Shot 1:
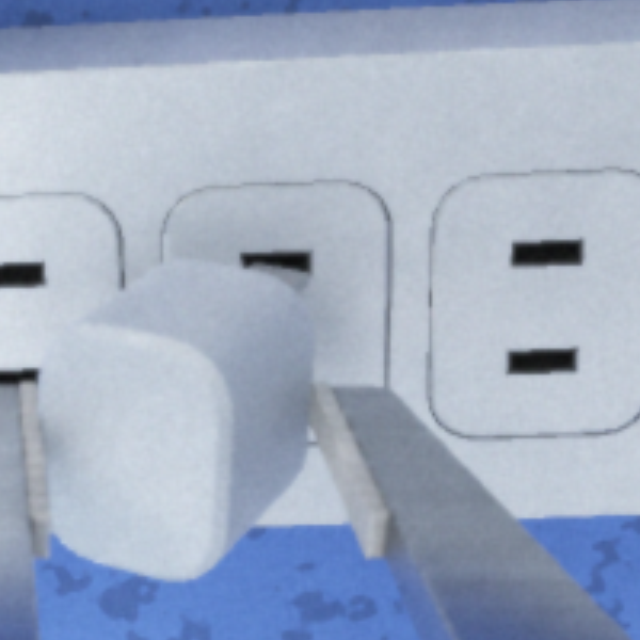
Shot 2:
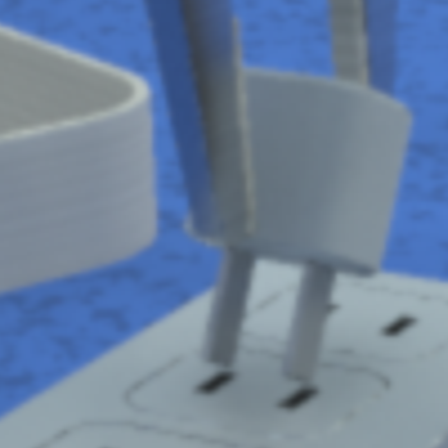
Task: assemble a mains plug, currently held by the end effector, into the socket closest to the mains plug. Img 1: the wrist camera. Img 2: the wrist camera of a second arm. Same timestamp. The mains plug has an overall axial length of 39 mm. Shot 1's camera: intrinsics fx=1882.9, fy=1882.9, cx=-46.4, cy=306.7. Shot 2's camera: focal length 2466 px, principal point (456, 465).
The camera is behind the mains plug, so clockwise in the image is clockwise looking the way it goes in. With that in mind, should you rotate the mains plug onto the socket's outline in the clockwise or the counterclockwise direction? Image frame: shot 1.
Rotate it in the counterclockwise direction.
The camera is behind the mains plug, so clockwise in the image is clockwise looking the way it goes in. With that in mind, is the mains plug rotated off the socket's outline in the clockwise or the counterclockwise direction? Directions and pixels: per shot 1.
It's rotated off in the clockwise direction.
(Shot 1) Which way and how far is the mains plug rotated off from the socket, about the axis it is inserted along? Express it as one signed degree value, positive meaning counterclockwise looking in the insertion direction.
-4°
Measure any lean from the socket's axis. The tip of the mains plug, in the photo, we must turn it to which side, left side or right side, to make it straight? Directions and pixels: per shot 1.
left
